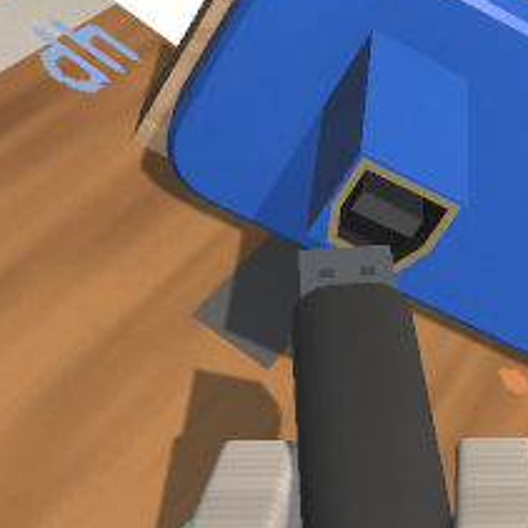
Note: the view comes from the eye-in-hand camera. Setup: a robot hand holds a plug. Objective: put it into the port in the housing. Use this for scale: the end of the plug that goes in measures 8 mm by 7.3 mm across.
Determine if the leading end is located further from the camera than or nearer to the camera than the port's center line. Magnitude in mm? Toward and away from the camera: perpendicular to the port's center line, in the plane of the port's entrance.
0.9 mm further

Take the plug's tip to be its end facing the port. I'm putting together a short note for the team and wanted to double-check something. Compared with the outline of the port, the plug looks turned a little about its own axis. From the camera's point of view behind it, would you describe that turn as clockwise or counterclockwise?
Counterclockwise

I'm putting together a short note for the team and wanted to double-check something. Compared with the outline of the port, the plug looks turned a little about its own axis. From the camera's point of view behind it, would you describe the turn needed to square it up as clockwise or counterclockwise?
Clockwise

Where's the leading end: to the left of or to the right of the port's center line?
Left

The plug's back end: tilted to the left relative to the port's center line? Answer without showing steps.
No

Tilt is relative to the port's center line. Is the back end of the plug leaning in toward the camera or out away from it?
toward

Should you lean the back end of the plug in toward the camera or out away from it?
away

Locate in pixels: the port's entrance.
(386, 220)

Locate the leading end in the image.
(345, 284)

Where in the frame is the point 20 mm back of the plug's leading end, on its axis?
(358, 387)

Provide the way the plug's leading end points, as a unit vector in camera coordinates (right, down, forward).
[-0.15, -0.37, 0.92]

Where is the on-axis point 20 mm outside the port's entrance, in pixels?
(377, 350)

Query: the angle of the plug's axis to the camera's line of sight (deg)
24

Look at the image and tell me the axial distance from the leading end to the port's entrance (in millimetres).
9.4

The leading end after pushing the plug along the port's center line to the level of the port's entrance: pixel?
(351, 225)
